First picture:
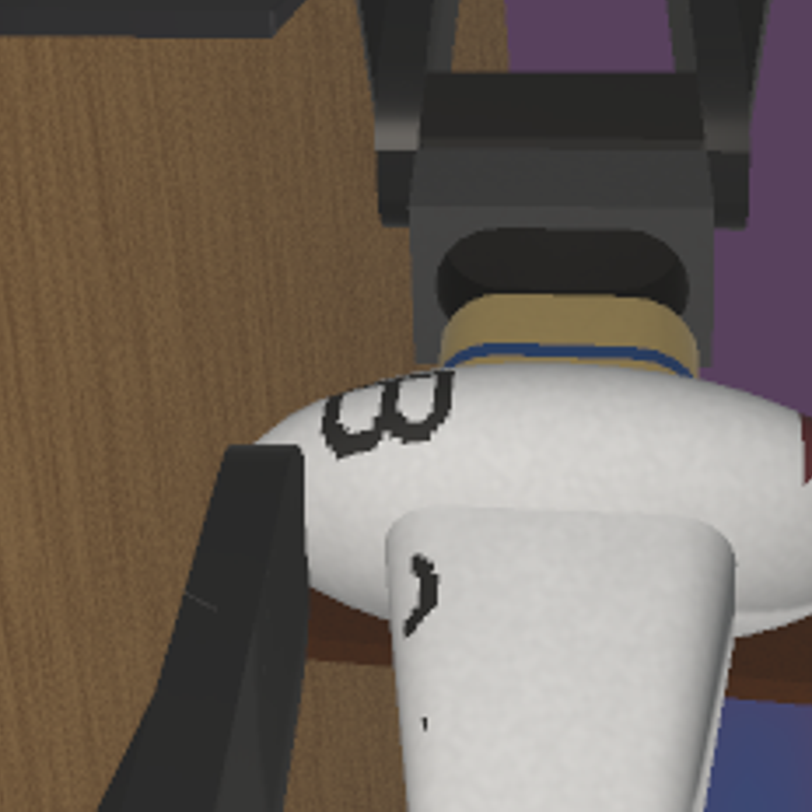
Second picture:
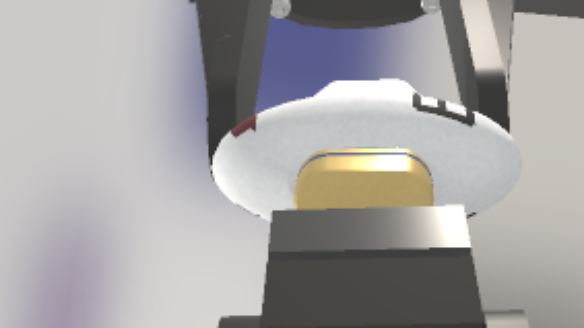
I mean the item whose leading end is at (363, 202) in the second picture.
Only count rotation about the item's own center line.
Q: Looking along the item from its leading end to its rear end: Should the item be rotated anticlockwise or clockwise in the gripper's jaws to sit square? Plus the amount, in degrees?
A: Anticlockwise, 0.2 degrees

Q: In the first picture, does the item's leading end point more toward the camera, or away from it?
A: Away
